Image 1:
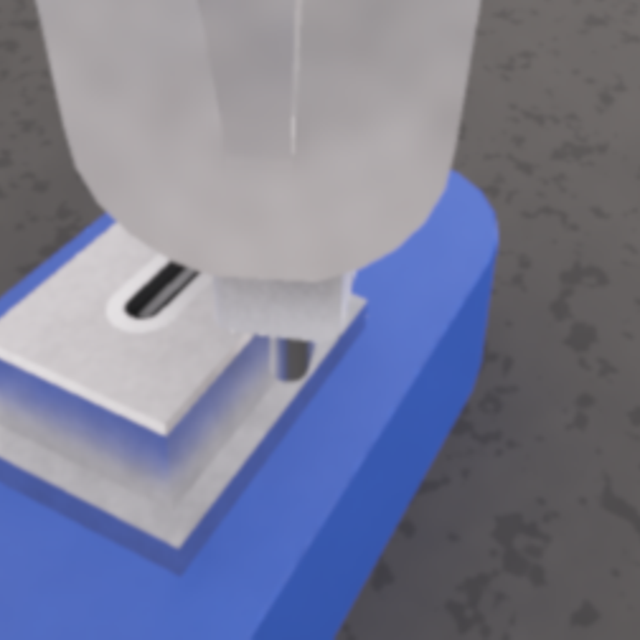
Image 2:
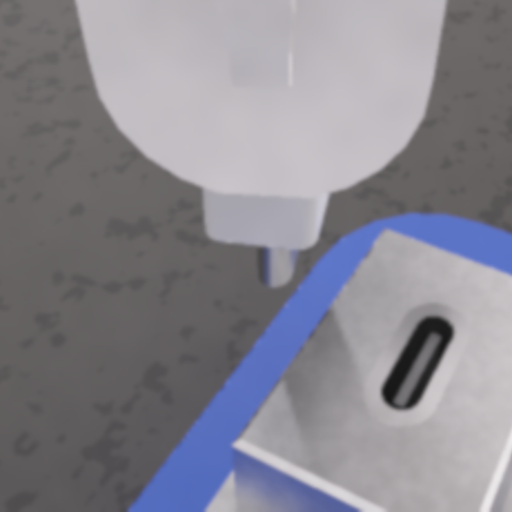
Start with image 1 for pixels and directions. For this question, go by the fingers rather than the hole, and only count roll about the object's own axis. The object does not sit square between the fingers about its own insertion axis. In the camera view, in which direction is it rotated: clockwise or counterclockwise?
Clockwise
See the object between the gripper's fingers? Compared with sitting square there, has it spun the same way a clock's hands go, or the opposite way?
It has spun the same way as a clock's hands, by 4.5°.
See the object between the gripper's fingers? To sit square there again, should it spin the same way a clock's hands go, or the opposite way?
It should spin the opposite way to a clock's hands, by 4.5°.
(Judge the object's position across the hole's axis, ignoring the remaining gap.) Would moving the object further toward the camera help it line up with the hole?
No
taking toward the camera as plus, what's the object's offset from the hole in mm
+9.6 mm
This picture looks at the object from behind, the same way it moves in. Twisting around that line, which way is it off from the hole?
Counterclockwise.
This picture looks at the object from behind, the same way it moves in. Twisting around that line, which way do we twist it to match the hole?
Clockwise.
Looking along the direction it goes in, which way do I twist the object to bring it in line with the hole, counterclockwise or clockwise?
Twist it 19.6° clockwise.
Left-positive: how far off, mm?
-8.9 mm
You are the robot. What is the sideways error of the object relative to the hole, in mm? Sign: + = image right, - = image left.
+8.9 mm
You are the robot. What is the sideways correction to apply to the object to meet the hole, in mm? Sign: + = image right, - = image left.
-8.9 mm
